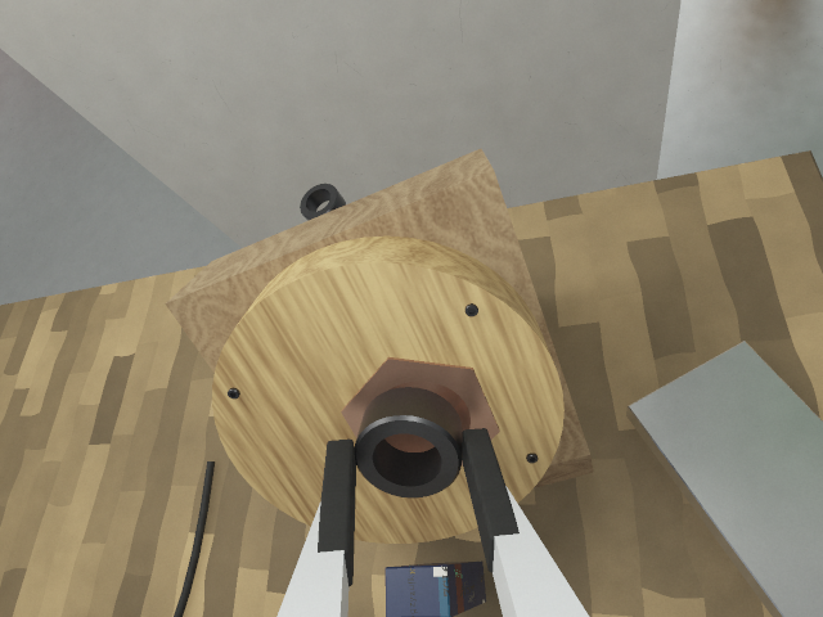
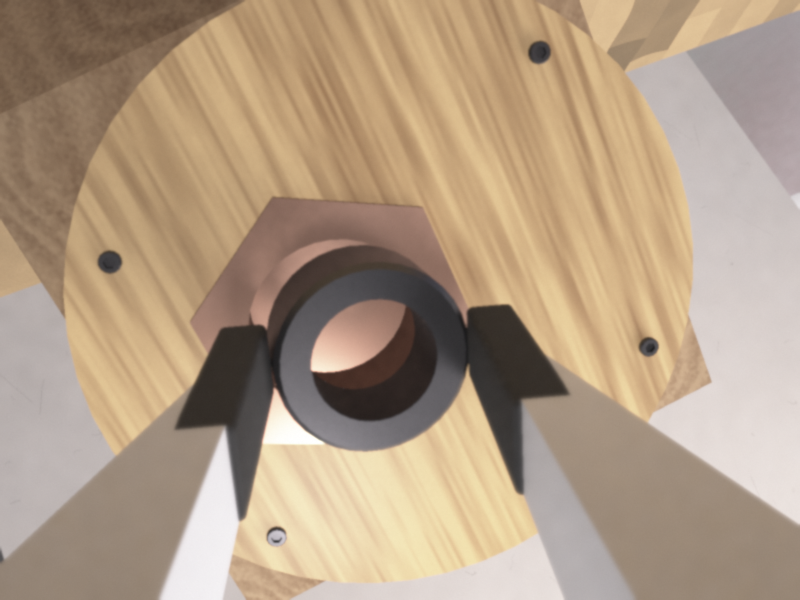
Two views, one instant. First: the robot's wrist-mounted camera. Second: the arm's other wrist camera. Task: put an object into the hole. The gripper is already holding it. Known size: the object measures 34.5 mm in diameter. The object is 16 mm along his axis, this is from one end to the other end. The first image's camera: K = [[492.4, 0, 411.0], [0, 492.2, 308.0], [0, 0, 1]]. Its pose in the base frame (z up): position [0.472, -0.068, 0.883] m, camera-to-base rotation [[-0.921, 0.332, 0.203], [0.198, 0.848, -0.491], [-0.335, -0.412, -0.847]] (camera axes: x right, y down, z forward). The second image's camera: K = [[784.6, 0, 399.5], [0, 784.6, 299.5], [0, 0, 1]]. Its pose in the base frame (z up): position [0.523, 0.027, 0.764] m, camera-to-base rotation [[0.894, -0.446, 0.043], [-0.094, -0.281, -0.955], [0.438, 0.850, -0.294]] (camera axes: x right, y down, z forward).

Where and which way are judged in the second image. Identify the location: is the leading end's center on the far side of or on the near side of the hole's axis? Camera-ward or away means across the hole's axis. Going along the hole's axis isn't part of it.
far side
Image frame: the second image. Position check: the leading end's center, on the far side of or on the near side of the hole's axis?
far side
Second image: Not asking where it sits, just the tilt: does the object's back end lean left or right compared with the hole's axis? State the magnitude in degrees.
3° right
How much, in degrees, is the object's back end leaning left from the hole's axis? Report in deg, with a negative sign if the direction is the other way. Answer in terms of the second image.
-3
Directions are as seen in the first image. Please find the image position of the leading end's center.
(411, 428)
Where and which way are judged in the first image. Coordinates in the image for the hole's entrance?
(420, 422)
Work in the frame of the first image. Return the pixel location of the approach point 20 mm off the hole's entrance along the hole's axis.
(419, 463)
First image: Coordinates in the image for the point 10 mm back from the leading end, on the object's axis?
(408, 448)
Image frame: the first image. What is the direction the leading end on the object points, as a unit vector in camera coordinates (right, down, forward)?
[0.10, -0.45, 0.89]
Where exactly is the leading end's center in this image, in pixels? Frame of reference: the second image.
(358, 334)
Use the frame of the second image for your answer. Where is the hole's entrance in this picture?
(339, 328)
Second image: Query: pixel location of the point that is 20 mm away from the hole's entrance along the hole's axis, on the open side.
(352, 363)
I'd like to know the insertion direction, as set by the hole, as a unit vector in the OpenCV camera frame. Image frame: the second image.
[-0.18, -0.27, 0.95]
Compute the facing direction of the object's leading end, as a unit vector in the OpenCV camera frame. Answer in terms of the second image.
[-0.24, -0.26, 0.94]
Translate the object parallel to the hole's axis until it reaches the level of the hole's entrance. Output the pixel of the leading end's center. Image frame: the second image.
(355, 328)
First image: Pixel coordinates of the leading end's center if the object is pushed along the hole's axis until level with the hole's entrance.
(412, 421)
